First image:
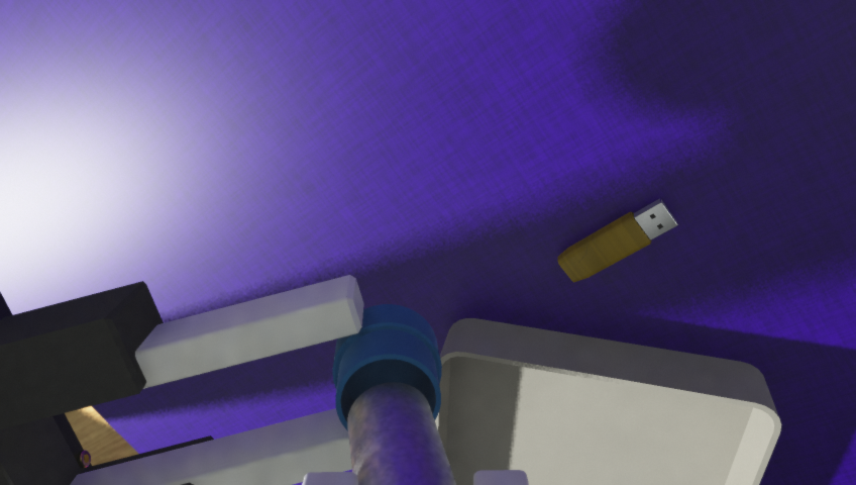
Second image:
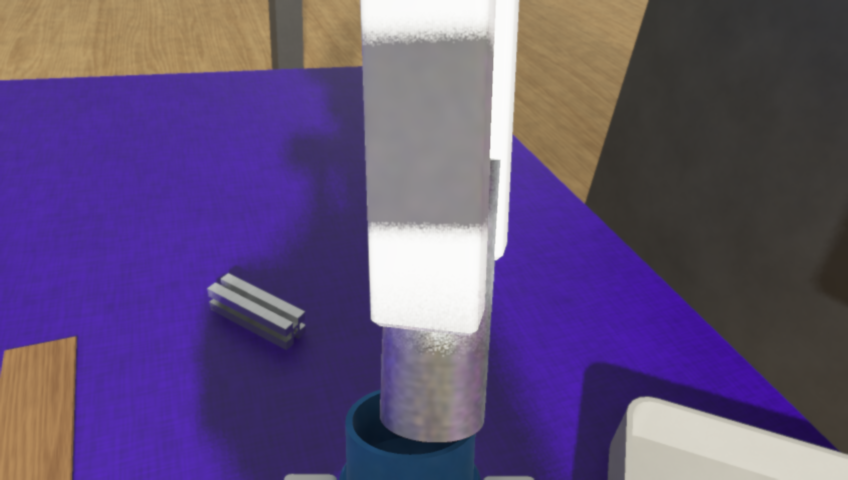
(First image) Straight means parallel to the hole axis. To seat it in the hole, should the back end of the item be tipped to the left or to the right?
left

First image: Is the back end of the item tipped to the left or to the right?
right

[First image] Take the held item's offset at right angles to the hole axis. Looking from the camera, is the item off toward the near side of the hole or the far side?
Far side
